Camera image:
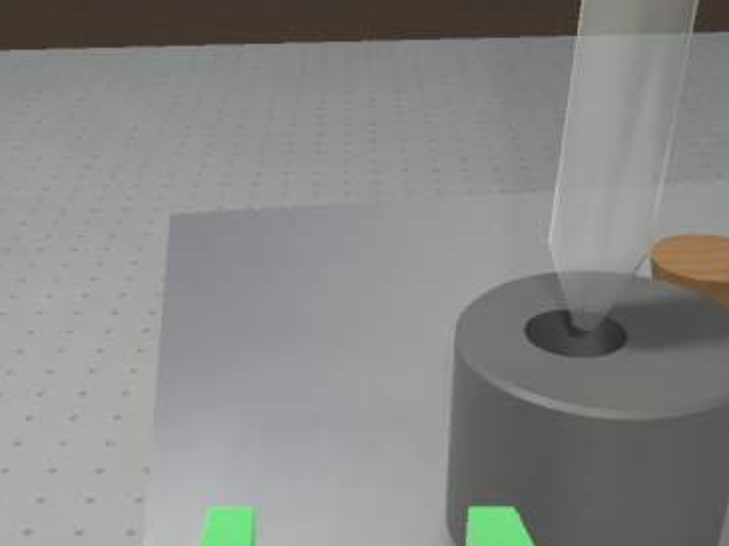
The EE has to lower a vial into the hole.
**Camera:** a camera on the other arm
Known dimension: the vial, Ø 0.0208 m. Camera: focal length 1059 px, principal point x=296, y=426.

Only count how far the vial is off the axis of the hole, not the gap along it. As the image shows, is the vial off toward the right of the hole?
Yes
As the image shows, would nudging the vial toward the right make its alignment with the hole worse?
Yes
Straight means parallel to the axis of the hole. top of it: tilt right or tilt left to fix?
left
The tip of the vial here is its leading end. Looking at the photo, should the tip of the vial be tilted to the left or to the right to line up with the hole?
To the right.
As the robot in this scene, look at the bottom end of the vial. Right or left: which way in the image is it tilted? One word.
left
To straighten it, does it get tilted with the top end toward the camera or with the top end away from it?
Top toward
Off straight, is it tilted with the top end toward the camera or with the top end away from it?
Top away
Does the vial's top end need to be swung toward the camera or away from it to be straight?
The top end needs to be swung toward the camera.
